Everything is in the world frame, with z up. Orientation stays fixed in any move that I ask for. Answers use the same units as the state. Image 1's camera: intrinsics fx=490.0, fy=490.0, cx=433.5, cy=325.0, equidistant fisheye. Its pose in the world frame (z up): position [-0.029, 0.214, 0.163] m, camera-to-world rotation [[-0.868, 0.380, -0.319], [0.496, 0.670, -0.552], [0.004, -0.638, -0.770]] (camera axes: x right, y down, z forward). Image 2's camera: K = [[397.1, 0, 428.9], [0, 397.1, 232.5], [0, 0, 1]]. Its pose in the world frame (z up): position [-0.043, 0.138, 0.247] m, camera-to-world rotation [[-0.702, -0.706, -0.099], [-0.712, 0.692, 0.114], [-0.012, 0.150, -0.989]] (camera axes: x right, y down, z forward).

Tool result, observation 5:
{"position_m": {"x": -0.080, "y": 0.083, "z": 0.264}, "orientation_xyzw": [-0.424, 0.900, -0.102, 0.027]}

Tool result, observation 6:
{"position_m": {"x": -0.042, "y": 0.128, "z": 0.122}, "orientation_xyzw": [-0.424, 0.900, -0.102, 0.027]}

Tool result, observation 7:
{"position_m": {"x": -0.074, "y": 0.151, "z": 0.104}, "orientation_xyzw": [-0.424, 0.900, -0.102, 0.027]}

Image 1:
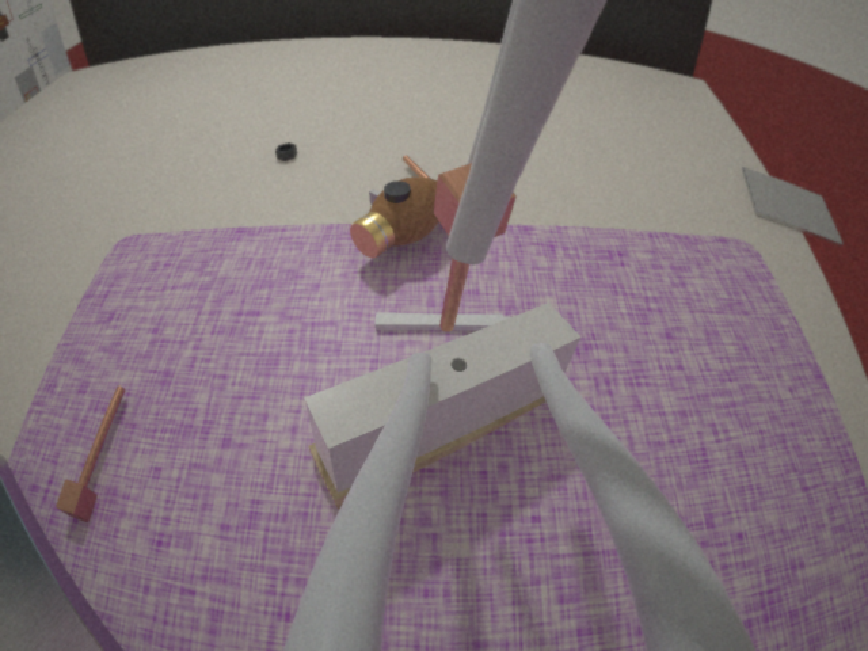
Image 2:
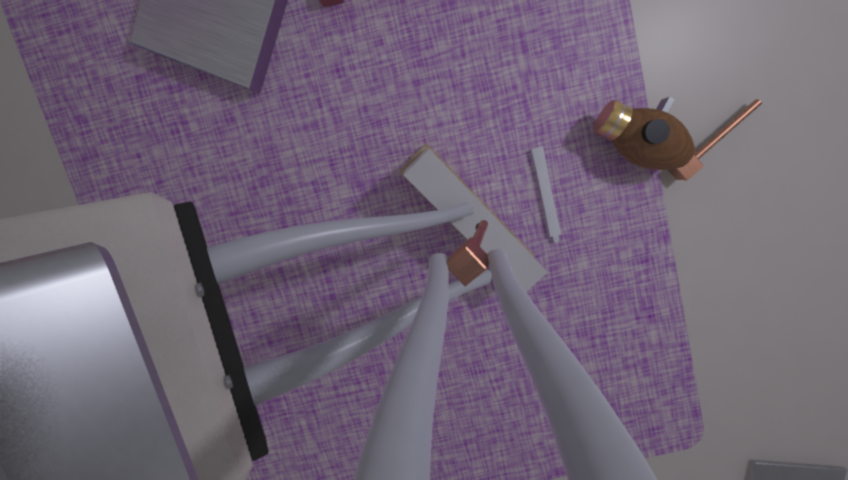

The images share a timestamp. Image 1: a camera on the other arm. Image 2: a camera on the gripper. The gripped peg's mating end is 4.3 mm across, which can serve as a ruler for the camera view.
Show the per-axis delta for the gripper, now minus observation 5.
{"x": 0.006, "y": 0.068, "z": -0.160}
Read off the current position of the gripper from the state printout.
{"x": -0.074, "y": 0.151, "z": 0.104}
